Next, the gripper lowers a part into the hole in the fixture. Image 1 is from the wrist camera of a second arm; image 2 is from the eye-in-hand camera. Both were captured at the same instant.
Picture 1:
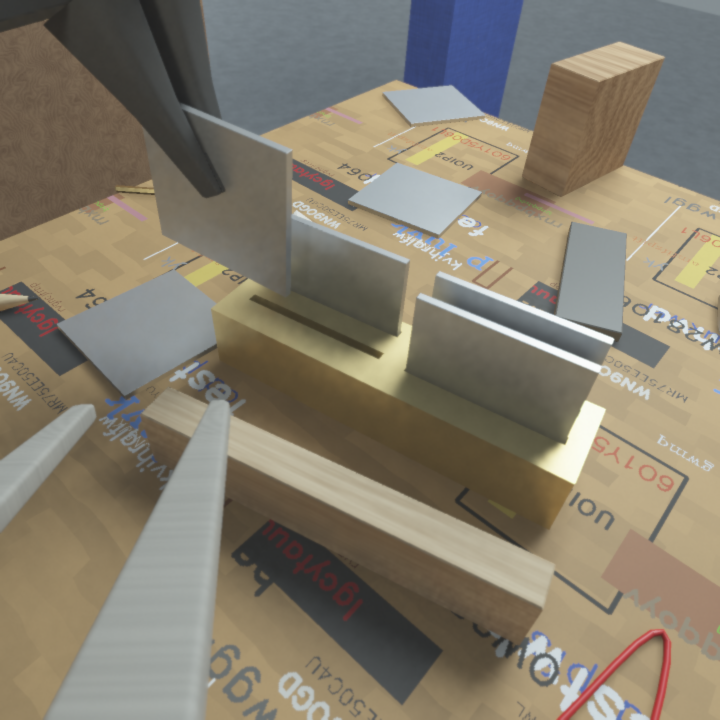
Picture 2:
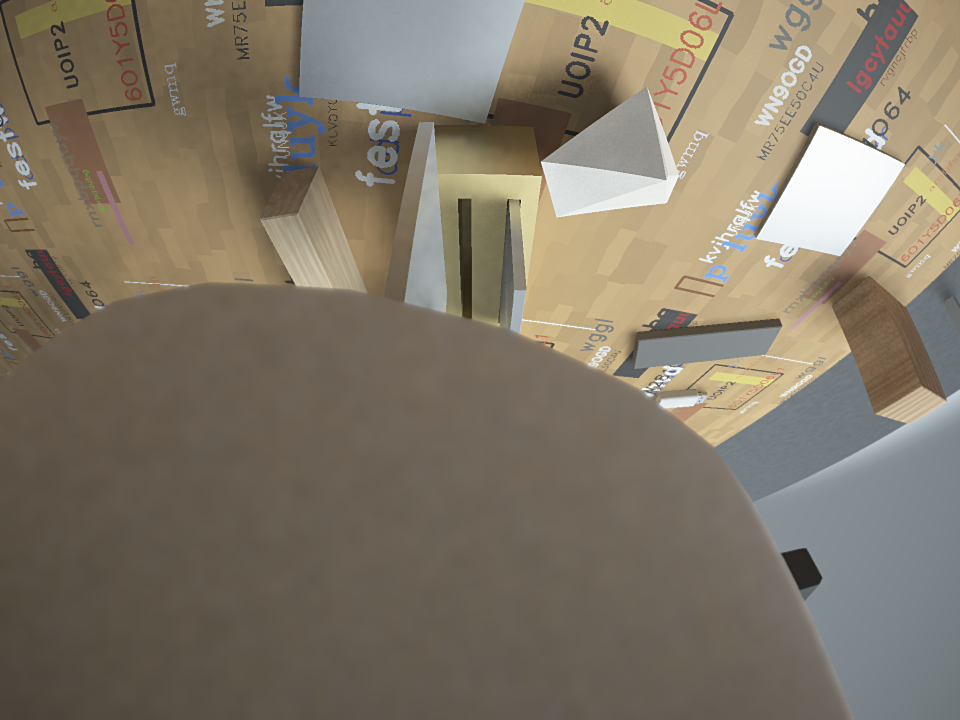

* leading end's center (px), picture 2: [435, 223]
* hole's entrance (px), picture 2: [465, 269]

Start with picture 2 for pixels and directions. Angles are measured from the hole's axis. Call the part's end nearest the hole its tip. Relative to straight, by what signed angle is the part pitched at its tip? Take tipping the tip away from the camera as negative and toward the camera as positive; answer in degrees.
+4°
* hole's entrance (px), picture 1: [313, 325]

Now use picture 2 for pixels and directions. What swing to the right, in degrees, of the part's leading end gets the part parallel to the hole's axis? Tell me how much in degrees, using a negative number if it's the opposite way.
0
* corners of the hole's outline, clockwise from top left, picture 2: [457, 198], [471, 198], [472, 322], [461, 322]
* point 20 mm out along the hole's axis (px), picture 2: [464, 310]
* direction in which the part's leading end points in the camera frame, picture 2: [0.02, -0.88, 0.47]
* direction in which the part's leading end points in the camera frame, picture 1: [-0.10, 0.67, 0.74]
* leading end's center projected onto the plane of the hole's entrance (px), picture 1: [229, 300]
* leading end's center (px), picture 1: [224, 263]

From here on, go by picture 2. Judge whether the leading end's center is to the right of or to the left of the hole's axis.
left

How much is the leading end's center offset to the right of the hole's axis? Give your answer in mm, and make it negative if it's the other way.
-11

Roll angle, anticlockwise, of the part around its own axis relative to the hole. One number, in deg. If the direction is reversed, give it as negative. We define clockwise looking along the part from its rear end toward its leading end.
0
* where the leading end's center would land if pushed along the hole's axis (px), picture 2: [440, 181]

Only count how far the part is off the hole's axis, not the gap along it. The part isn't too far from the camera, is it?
No, it isn't.

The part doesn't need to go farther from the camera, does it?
Yes, it does.
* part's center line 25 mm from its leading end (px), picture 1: [219, 214]
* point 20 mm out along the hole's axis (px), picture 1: [313, 289]
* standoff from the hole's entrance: 21 mm

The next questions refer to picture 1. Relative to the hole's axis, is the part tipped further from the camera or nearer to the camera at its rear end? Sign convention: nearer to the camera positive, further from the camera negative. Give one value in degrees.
3

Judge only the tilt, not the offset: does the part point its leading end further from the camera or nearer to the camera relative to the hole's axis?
further
